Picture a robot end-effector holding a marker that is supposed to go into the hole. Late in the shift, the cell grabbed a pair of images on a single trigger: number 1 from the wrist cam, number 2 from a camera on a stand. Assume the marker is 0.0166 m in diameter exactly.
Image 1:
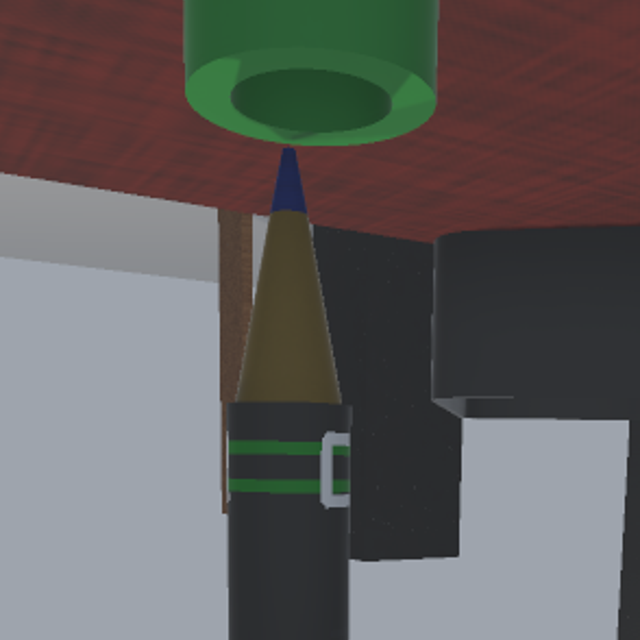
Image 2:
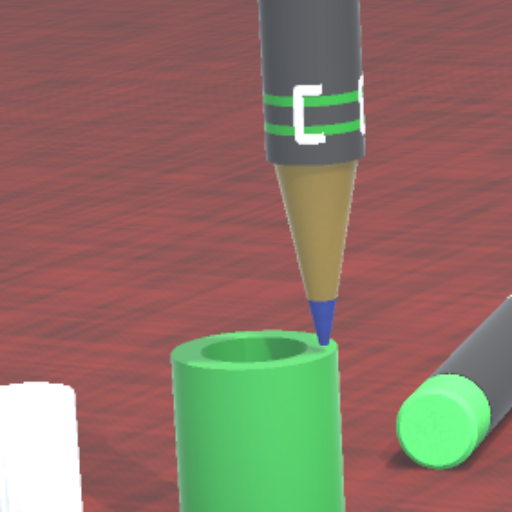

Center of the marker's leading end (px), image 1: (288, 149)
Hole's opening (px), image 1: (311, 103)
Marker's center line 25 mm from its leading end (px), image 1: (289, 351)
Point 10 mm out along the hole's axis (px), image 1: (311, 195)
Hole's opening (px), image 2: (254, 349)
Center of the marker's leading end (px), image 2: (324, 344)
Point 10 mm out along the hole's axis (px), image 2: (251, 292)
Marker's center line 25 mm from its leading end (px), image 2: (317, 198)
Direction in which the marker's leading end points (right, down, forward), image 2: [0.05, 0.95, 0.31]
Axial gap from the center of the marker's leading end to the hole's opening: 1 mm
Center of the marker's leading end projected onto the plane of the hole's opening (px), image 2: (324, 351)
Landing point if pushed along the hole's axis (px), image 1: (288, 139)

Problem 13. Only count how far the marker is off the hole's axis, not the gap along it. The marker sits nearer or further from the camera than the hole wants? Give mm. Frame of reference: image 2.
Nearer, 4 mm.

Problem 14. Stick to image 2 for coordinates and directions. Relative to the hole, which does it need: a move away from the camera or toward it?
away

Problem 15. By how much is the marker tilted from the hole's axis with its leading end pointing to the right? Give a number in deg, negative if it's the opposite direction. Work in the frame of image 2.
0

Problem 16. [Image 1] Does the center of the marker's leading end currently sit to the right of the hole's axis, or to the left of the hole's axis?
Left

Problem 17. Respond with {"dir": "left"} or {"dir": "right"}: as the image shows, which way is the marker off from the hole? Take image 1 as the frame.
{"dir": "left"}
